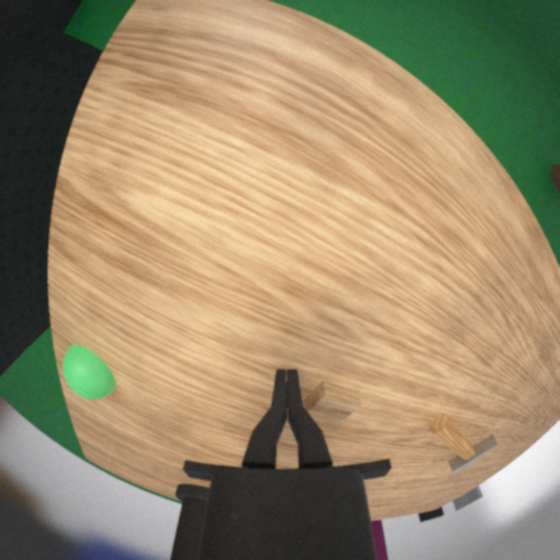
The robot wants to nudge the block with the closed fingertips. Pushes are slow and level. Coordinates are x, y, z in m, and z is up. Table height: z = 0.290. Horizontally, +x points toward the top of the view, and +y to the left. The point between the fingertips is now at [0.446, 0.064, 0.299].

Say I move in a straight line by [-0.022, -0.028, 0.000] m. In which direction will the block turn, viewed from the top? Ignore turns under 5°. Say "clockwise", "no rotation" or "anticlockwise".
clockwise
